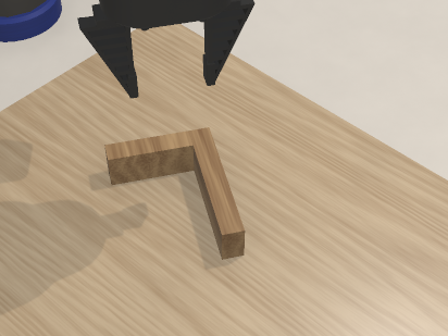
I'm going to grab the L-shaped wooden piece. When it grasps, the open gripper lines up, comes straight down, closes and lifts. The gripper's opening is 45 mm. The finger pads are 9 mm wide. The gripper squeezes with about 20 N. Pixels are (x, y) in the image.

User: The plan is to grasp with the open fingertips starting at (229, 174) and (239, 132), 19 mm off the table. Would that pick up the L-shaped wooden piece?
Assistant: No.
